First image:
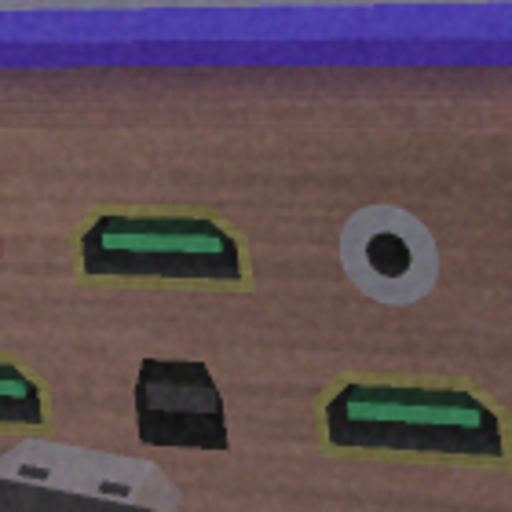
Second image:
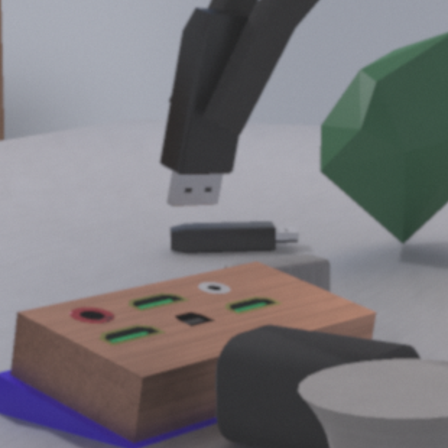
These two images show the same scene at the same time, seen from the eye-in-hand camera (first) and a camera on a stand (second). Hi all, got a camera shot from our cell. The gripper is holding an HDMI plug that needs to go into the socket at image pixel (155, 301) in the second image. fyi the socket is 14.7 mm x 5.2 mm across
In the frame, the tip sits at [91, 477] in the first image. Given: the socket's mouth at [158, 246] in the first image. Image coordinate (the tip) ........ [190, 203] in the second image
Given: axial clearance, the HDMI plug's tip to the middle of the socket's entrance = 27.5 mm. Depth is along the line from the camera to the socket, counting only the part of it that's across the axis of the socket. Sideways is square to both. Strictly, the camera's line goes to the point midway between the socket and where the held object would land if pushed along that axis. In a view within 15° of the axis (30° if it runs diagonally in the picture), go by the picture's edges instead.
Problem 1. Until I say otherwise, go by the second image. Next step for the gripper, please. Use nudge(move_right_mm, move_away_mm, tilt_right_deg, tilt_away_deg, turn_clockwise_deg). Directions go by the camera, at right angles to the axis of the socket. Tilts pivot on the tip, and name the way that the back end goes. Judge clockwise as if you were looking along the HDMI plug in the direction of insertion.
nudge(-5.3, 1.6, -2, -1, -8)
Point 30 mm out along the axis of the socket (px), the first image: [39, 425]
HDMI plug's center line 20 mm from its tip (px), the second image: [203, 127]
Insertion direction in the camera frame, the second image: [-0.17, 0.96, 0.21]
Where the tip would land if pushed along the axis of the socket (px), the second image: [176, 305]
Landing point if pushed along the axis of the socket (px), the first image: [193, 304]
